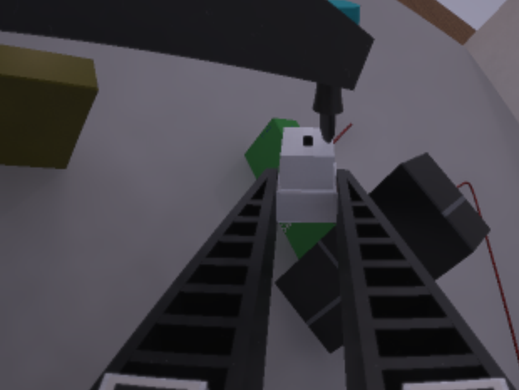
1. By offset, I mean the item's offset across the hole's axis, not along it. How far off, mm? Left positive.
-6.1 mm
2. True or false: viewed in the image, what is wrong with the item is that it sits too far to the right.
True
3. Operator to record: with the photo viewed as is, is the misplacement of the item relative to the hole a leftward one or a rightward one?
Rightward
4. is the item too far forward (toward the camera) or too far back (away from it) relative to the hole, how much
too far forward, 2.6 mm
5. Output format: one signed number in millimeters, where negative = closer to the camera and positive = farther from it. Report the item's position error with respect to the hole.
-2.6
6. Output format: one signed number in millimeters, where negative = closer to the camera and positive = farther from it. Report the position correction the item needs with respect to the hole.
2.6
